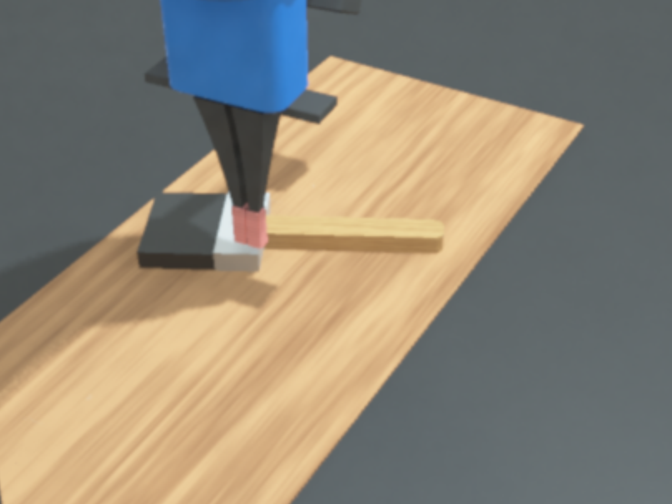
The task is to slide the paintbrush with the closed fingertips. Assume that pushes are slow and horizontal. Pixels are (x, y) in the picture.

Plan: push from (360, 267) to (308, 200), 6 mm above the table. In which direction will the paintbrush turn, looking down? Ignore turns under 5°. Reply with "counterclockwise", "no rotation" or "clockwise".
counterclockwise
